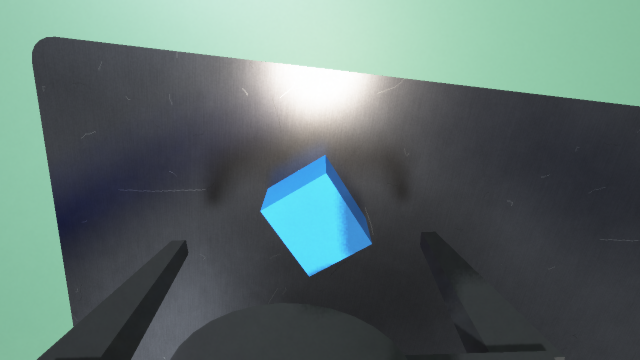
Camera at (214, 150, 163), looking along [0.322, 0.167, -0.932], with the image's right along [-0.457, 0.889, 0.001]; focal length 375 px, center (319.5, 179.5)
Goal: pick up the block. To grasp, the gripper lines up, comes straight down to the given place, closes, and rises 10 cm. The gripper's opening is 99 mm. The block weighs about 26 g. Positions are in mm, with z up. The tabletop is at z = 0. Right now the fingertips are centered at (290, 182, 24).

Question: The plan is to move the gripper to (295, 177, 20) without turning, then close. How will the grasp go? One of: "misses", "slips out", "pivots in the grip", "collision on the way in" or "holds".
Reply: holds

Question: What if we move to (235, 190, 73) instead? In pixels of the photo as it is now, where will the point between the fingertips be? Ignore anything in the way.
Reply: (419, 190)
